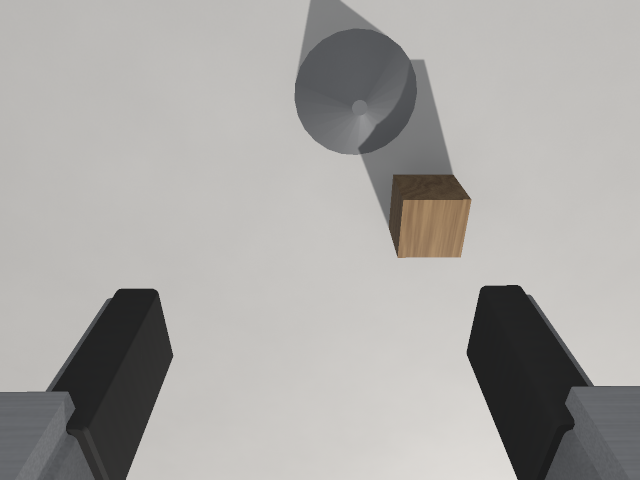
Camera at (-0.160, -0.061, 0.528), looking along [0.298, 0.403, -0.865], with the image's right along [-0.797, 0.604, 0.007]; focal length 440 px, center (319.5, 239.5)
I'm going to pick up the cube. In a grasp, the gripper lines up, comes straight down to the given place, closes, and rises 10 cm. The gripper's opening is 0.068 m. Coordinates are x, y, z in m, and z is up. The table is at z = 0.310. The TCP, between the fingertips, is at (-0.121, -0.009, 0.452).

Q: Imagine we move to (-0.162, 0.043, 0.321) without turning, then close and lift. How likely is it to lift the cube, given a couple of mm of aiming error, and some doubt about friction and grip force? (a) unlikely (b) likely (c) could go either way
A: c

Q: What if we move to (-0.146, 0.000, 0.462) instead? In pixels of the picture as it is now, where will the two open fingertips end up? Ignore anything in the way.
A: (273, 325) and (619, 322)
